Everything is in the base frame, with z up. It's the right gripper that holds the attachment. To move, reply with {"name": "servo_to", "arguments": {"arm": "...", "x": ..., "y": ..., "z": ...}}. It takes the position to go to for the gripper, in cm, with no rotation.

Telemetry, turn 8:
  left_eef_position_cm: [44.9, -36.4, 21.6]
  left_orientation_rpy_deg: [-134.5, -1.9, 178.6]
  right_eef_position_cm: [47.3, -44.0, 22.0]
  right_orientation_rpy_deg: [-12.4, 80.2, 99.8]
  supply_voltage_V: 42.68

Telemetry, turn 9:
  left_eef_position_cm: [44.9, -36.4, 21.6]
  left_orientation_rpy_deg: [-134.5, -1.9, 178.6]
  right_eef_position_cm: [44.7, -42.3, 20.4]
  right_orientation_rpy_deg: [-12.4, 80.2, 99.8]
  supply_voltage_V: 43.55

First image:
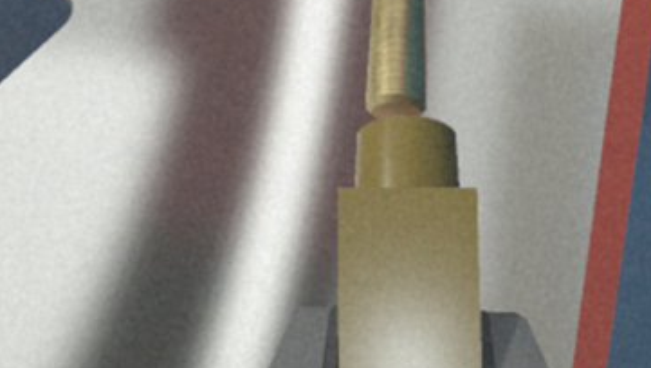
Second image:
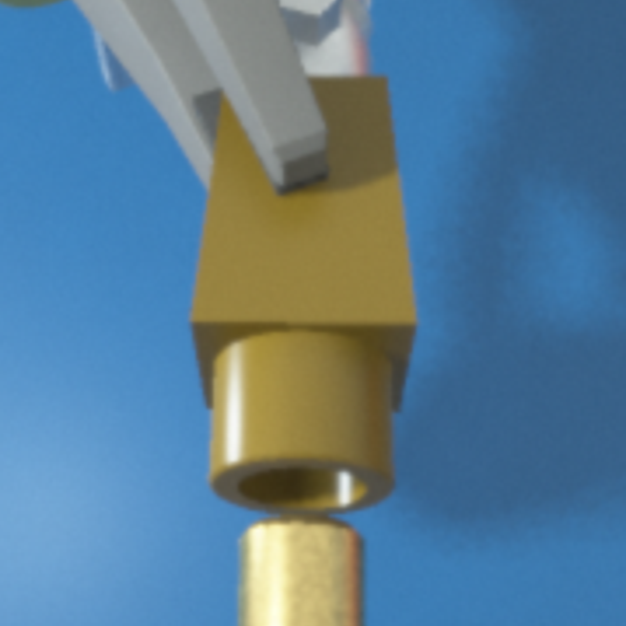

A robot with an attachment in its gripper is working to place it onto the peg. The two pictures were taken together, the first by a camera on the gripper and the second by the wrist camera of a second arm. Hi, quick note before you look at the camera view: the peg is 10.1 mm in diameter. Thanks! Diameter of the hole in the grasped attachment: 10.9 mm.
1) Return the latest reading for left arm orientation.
[-134.5, -1.9, 178.6]
